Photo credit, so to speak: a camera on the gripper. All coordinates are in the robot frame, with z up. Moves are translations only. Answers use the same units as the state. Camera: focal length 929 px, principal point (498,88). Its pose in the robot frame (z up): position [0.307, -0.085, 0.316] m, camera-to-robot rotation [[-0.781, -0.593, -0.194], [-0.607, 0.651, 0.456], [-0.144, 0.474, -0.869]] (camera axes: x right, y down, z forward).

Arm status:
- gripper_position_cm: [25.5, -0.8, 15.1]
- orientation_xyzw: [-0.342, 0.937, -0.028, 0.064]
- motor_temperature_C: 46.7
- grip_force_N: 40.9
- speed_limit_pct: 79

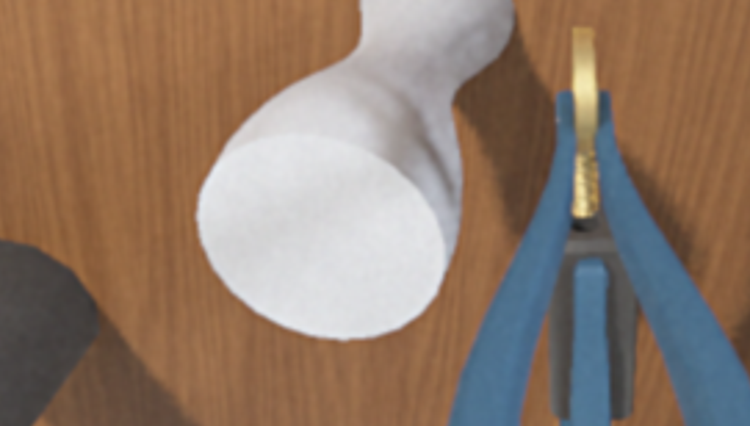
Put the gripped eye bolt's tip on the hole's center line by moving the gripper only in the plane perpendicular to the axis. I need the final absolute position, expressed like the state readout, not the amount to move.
[25.6, -0.8, 14.2]

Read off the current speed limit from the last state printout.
79%

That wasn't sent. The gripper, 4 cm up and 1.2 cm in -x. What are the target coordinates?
[24.3, -0.8, 19.1]
